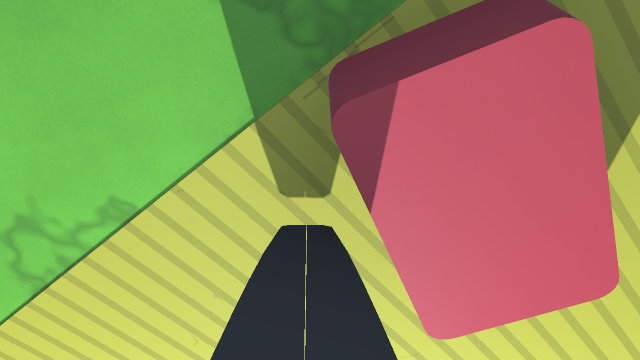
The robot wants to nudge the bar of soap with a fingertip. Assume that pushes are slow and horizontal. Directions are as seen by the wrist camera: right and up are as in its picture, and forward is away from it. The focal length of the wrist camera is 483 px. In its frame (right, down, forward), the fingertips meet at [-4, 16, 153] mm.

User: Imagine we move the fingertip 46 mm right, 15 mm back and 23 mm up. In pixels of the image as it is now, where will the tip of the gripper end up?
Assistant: [467, 153]

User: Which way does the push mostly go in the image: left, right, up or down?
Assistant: right

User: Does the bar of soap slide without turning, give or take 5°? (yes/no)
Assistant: no
